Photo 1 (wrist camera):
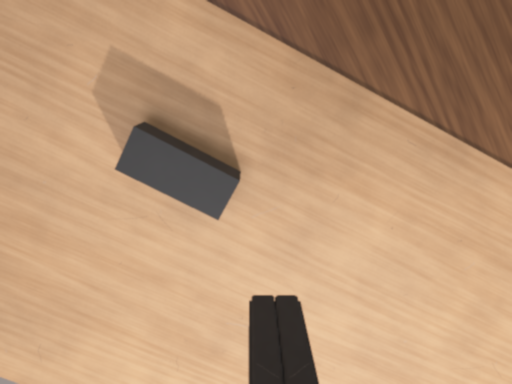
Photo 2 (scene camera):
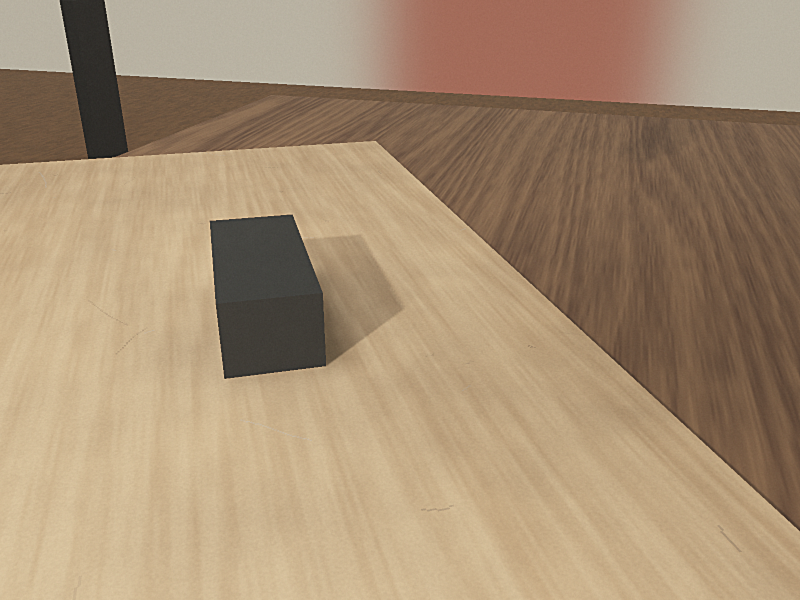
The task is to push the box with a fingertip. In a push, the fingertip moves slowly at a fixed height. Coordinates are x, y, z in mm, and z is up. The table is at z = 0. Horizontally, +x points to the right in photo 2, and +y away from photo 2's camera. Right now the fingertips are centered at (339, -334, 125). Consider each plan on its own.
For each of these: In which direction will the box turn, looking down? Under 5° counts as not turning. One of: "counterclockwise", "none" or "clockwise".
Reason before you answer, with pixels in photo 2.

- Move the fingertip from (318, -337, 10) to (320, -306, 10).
Center of mass: (262, 286)
Path: (203, 388) to (238, 330)
The line of the push goes through the center of mass.
That leaves almost no lever to turn it.
Answer: none

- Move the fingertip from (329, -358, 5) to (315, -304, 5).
Center of mass: (262, 286)
Path: (235, 459) to (225, 343)
Looking along the push, its line passes 13 mm left of the center of mass.
Pushing on the left turns it clockwise.
Answer: clockwise
